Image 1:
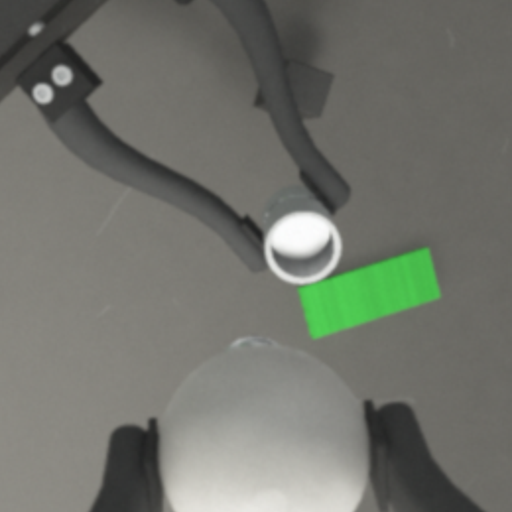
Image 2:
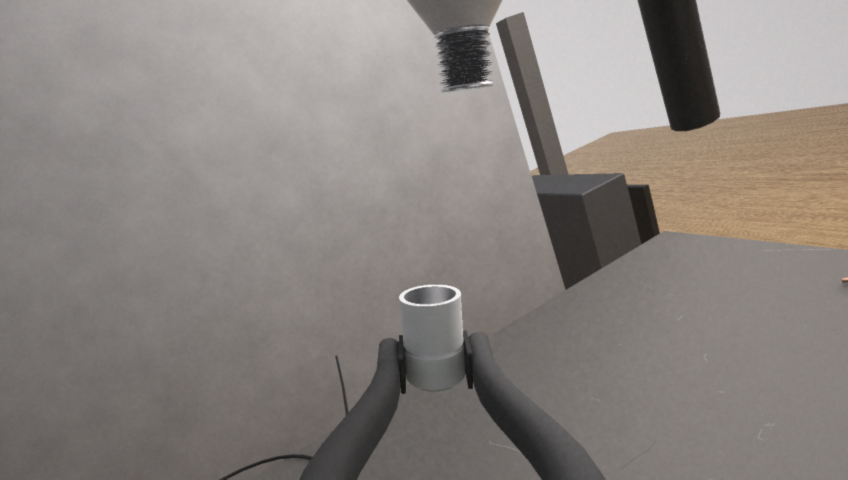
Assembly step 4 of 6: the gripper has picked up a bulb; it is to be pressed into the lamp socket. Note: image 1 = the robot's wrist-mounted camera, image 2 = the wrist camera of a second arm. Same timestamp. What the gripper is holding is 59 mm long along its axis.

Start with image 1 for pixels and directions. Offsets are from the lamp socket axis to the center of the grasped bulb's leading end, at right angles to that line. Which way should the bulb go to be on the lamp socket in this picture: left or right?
right
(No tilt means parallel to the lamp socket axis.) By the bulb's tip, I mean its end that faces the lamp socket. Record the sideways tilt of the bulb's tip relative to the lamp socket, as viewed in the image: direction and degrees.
Left, 2°
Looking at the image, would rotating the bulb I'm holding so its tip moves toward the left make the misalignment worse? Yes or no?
Yes
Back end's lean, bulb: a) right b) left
a
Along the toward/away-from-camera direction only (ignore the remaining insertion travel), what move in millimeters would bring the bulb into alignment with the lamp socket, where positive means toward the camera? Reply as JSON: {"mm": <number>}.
{"mm": 4.1}
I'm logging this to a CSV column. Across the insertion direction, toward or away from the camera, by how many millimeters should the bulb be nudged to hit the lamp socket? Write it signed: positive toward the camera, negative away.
4.1
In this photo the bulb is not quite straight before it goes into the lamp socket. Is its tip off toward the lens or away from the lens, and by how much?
Away from the lens, 3°
